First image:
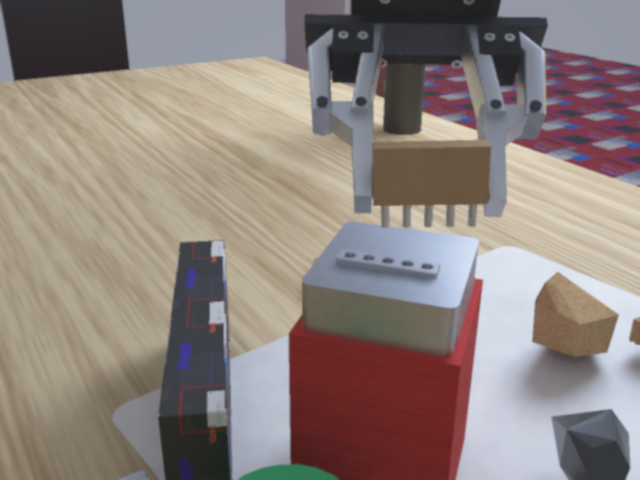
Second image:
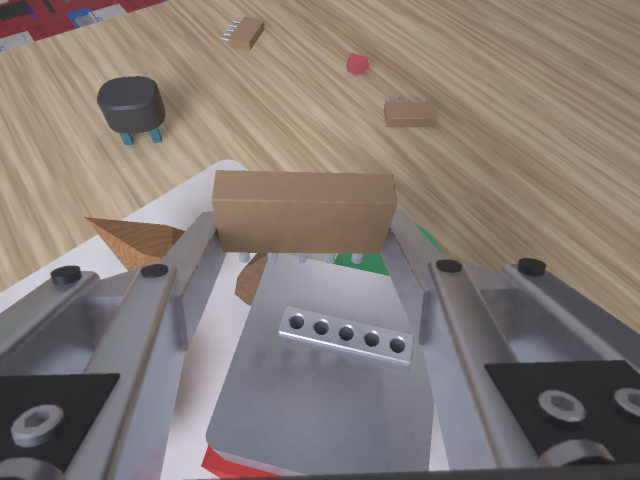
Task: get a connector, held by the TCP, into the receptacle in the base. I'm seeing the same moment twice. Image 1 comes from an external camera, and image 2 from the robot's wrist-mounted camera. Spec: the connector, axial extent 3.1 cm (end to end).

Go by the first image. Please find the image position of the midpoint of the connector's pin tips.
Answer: (428, 225)
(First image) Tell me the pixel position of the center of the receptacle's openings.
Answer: (387, 260)
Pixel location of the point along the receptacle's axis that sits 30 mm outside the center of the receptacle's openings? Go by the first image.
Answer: (391, 190)
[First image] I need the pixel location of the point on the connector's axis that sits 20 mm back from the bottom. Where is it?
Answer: (429, 174)
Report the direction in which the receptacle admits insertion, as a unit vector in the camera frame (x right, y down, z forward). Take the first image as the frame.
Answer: [-0.01, 0.91, 0.42]
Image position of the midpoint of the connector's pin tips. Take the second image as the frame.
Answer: (301, 258)
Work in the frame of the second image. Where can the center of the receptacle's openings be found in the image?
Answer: (346, 333)
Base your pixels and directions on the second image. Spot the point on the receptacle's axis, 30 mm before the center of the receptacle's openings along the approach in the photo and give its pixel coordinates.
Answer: (355, 287)
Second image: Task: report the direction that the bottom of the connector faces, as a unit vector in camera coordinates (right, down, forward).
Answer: [-0.07, 0.56, 0.83]
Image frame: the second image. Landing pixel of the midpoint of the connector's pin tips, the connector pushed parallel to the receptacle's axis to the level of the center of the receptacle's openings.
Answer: (302, 293)
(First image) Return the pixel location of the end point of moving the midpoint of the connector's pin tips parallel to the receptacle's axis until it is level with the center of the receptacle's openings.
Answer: (424, 277)
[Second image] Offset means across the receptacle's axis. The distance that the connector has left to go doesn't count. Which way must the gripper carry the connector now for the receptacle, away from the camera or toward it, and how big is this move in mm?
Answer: Toward the camera, 12.4 mm.
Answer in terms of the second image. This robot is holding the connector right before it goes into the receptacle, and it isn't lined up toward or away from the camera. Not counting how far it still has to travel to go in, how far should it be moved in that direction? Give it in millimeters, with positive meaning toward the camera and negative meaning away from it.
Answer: +12.4 mm
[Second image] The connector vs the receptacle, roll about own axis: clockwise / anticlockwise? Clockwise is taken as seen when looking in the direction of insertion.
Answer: Anticlockwise
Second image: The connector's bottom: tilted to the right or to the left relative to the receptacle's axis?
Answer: Left
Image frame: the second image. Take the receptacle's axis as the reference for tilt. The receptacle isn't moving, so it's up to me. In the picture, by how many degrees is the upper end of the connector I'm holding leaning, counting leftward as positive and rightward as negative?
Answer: -3°
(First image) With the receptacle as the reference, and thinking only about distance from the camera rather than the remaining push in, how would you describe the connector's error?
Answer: Closer to the camera than the target
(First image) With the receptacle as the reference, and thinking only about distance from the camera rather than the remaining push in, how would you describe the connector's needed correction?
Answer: Further from the camera
